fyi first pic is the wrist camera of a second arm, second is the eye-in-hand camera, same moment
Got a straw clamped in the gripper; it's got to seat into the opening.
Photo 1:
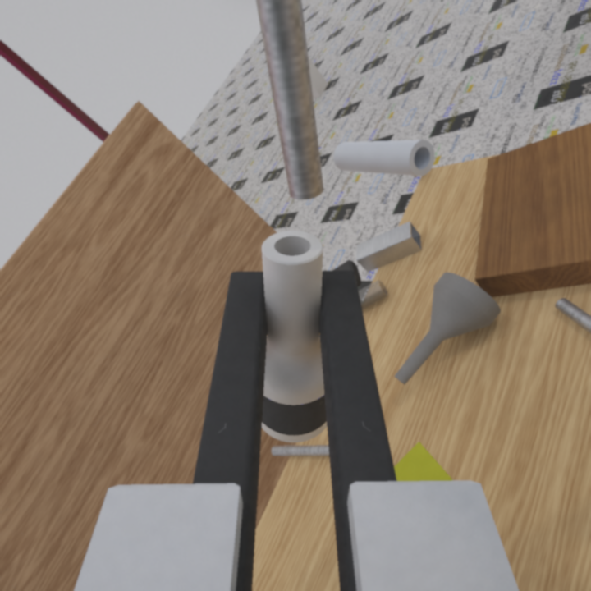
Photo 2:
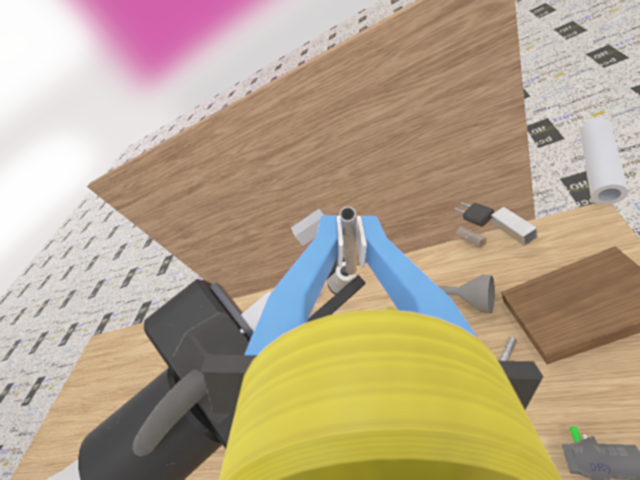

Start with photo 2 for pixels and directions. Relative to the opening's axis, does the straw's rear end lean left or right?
Left

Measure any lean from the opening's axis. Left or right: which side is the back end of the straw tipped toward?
Left

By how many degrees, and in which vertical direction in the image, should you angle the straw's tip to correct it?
5.7° up

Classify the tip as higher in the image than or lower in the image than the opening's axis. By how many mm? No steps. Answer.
Lower, 1.5 mm
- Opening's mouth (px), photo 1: [292, 245]
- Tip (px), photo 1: [306, 191]
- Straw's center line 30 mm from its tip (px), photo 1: [284, 40]
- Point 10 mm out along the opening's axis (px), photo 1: [292, 208]
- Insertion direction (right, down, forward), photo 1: [0.00, 0.77, 0.63]
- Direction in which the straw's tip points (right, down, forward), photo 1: [0.15, 0.75, 0.64]
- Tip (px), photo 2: [351, 269]
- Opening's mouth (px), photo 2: [345, 271]
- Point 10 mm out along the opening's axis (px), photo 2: [346, 268]
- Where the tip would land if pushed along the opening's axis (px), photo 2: [349, 273]
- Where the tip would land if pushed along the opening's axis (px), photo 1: [305, 242]

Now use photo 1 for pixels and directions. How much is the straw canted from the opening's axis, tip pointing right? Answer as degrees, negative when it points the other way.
8.3
